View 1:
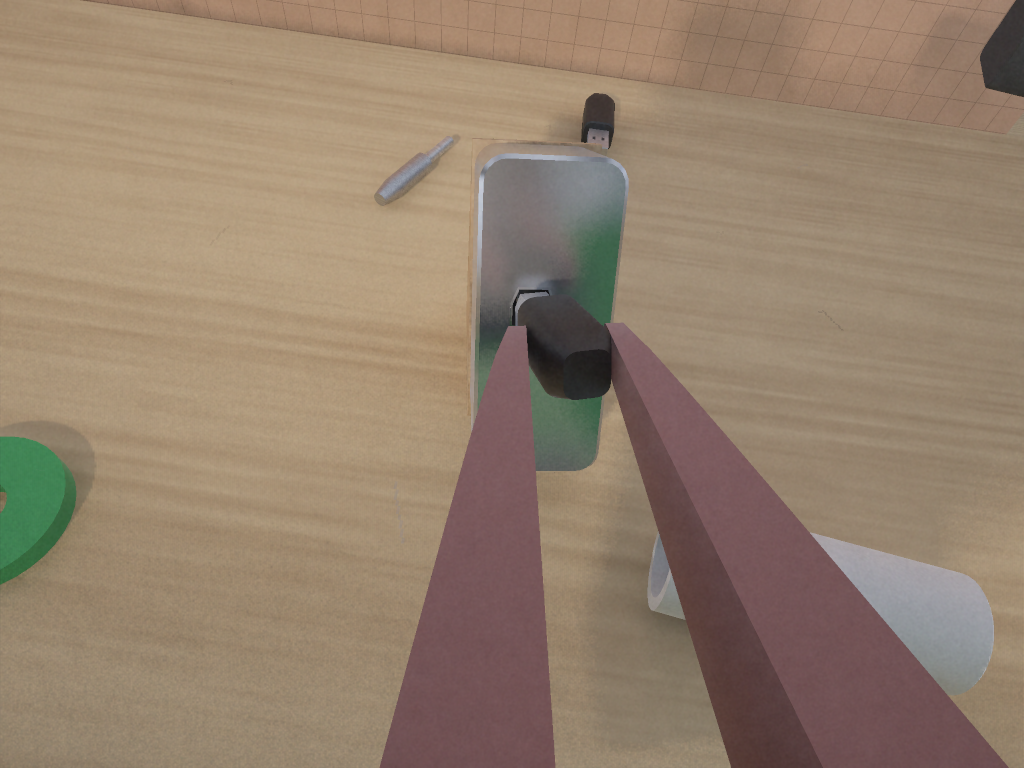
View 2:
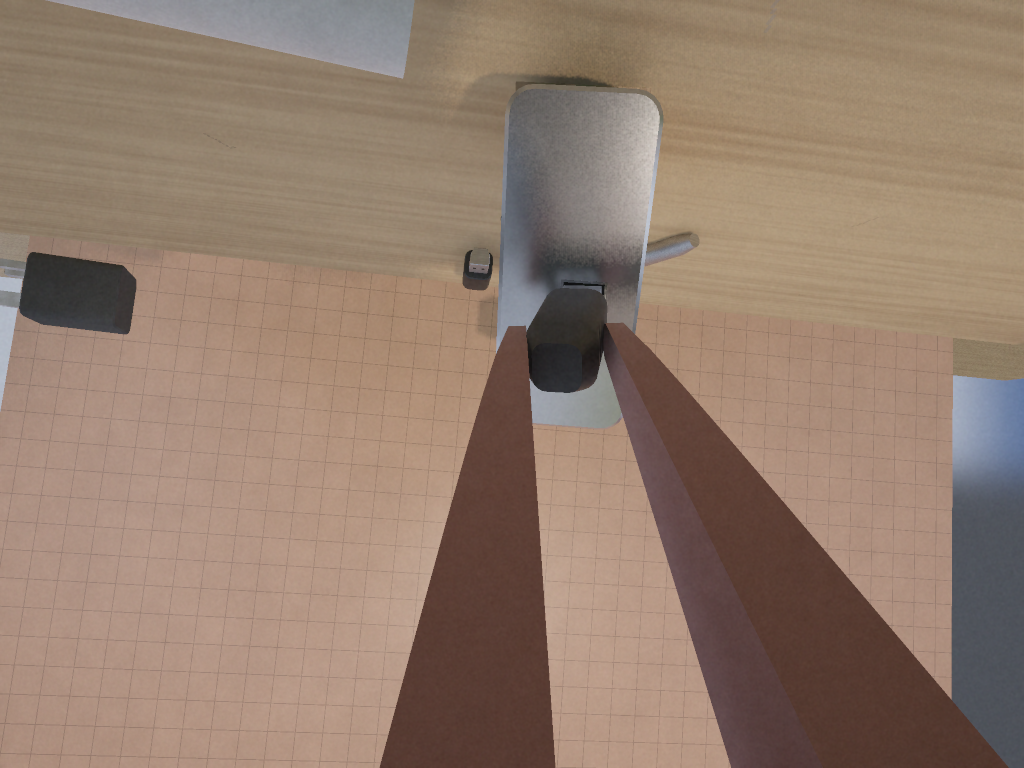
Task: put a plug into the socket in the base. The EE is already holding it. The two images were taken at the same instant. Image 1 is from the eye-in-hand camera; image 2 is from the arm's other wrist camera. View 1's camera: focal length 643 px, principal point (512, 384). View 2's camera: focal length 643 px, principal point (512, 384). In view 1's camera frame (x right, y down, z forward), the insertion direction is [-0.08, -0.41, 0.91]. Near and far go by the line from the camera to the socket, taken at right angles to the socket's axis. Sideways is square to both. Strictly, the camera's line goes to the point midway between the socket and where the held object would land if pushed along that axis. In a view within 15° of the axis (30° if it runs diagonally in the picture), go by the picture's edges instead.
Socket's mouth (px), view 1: (532, 307)
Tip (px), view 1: (533, 309)
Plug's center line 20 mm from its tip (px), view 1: (558, 340)
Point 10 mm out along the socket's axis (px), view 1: (538, 322)
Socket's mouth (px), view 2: (582, 301)
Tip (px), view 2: (582, 302)
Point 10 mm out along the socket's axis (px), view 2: (583, 316)
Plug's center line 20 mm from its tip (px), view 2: (570, 333)
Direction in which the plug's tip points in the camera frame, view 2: [0.21, -0.40, 0.89]
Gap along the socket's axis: 0.6 mm
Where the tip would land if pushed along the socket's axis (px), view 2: (582, 301)
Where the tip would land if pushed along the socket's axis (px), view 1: (532, 308)

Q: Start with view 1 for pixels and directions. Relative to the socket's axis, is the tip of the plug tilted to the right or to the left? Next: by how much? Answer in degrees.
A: 7 degrees left

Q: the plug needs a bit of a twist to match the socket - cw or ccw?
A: cw
